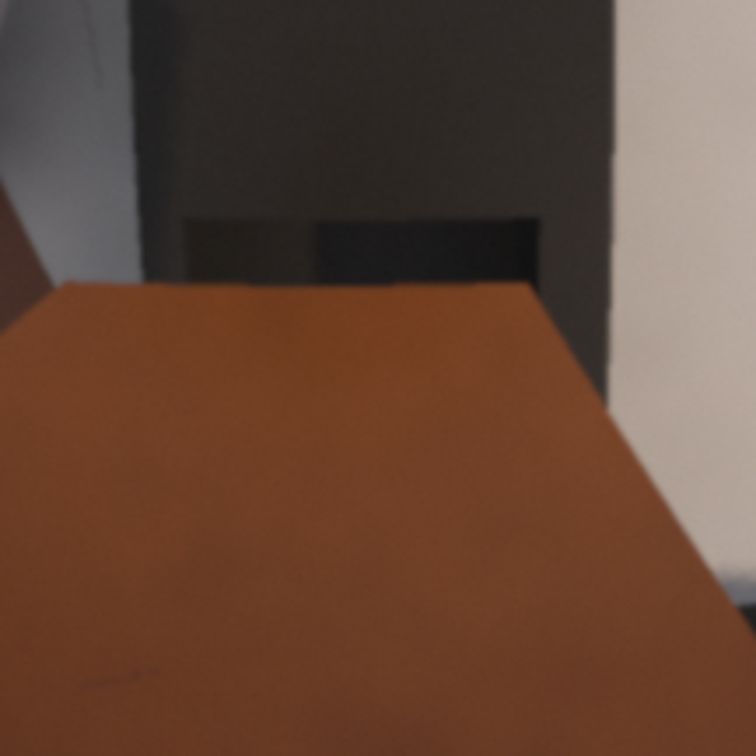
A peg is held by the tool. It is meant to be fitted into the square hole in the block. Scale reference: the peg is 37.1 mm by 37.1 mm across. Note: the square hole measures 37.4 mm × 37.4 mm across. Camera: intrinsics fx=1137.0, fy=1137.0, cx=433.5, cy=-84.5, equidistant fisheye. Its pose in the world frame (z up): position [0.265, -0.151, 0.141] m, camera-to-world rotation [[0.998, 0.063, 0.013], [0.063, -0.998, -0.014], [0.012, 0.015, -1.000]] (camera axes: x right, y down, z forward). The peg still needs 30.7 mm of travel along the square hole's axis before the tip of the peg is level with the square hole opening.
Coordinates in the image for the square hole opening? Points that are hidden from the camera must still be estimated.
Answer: (364, 382)
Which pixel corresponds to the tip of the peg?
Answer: (300, 499)
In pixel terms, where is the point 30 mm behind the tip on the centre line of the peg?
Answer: (273, 693)
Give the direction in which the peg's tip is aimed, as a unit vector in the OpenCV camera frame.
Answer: [-0.06, 0.10, 0.99]
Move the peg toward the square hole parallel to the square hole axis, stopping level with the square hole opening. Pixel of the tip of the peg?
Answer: (328, 358)
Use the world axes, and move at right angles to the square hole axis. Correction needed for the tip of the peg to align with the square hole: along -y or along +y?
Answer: -y
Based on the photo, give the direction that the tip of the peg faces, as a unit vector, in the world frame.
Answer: [-0.04, -0.12, -0.99]
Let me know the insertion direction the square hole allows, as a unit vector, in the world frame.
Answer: [0.00, 0.00, -1.00]
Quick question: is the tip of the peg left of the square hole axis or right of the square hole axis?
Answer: left
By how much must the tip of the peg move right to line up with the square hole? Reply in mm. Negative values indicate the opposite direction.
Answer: 4.2
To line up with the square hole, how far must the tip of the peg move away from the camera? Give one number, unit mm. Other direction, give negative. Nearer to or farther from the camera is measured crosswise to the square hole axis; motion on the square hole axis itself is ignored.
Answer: 2.3
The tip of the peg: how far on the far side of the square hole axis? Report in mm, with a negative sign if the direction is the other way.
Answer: -2.3
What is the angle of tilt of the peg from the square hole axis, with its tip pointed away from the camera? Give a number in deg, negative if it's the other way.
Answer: 7
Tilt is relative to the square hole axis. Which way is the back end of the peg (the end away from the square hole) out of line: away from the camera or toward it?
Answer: Toward it
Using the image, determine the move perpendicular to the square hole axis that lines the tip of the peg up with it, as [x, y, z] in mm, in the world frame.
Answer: [4.0, -2.7, 0.0]
